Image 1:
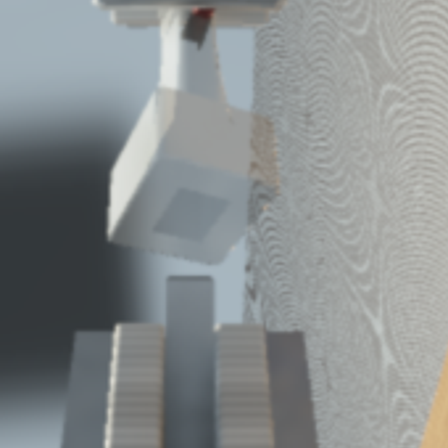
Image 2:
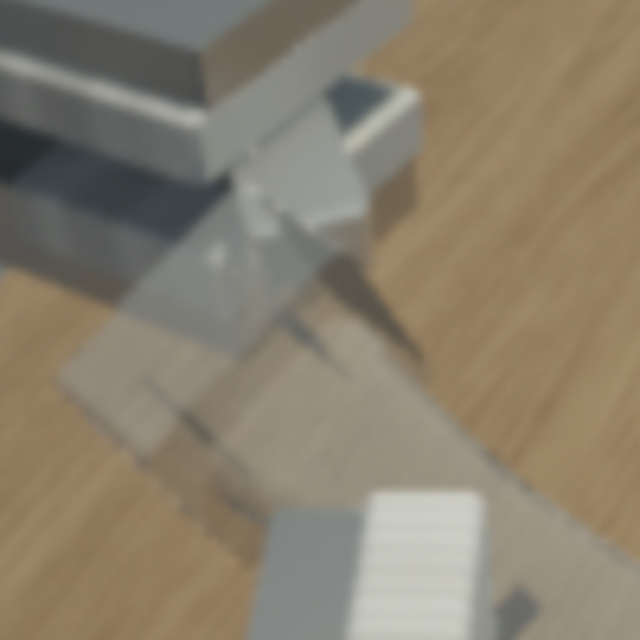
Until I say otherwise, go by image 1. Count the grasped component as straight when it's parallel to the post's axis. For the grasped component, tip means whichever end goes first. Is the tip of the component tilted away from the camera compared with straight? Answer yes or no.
no
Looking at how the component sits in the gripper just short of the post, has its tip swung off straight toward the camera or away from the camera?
Its tip has swung 25° toward the camera.
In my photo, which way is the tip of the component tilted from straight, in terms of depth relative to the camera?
Toward the camera
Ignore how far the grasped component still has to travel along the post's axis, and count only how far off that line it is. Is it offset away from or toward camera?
Toward
